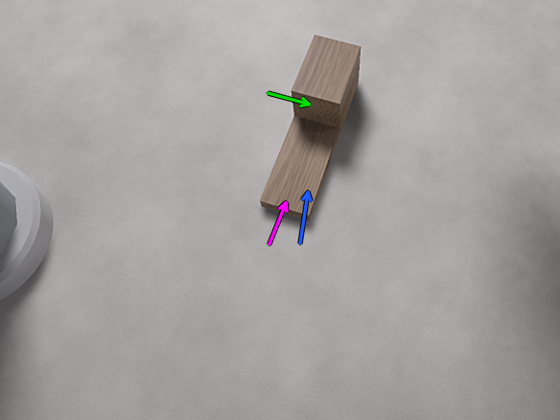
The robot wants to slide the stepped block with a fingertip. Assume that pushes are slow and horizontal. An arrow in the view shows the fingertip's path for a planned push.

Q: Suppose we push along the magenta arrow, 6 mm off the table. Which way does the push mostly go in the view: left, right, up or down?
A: up

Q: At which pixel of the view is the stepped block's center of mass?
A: (320, 105)

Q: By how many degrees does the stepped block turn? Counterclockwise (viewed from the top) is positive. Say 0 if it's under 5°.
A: 0
